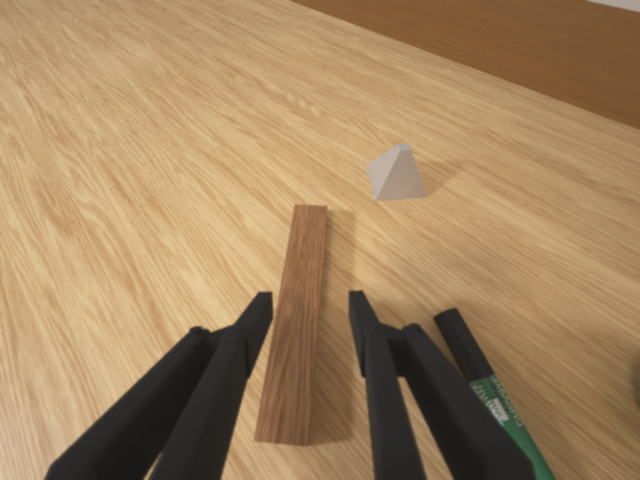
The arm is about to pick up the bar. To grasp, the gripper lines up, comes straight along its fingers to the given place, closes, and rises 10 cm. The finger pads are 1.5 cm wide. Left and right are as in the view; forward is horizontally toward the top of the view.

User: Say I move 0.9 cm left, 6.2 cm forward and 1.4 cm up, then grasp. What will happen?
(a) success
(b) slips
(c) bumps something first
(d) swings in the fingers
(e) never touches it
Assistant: e
